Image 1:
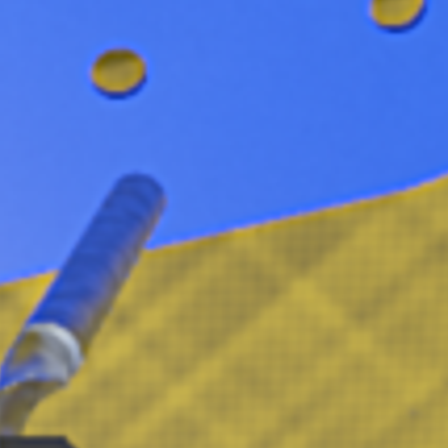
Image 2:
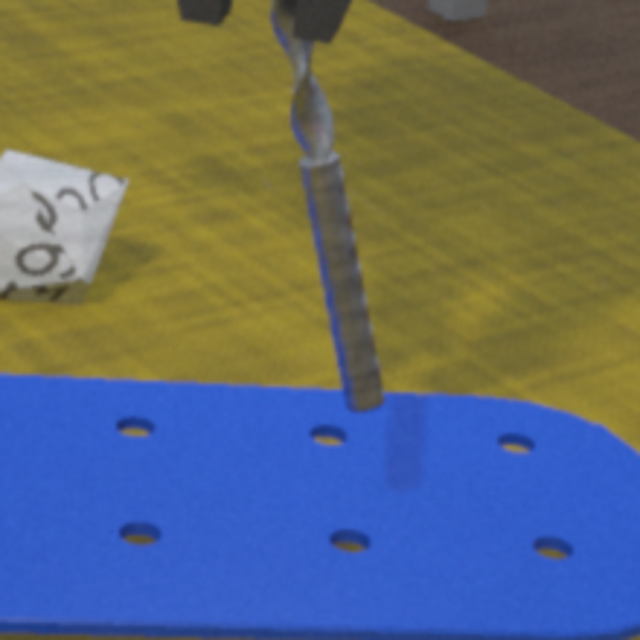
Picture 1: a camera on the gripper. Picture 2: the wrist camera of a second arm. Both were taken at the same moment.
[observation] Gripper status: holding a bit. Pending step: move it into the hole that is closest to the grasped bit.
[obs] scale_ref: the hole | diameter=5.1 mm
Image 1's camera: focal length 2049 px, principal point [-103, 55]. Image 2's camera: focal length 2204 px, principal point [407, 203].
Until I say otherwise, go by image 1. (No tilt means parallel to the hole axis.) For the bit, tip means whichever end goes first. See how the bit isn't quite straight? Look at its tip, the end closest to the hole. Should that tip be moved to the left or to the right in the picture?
Left
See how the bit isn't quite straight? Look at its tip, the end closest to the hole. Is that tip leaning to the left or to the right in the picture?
Right
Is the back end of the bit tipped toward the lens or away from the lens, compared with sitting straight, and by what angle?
Toward the lens, 8°
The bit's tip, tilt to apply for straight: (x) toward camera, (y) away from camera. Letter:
x
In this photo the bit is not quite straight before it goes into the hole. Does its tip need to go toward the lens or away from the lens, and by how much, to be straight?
Toward the lens, 8°
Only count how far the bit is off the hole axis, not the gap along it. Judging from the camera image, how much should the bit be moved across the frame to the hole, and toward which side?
0.7 mm toward the right
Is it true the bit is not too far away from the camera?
No
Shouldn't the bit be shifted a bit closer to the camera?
Yes
